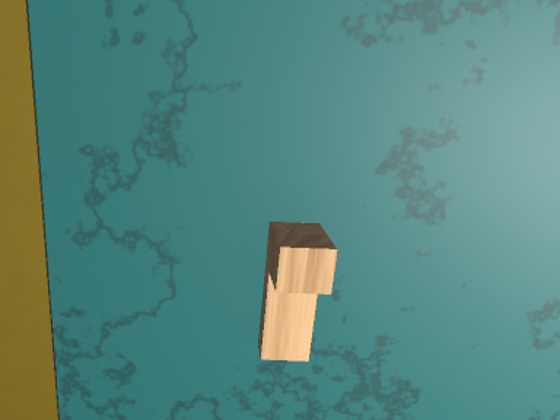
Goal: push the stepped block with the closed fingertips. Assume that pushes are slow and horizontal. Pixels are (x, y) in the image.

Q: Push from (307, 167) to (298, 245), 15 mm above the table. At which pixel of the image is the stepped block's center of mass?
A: (293, 282)

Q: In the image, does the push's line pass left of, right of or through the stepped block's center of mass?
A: Through it

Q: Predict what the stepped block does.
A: It slides along with almost no turn.
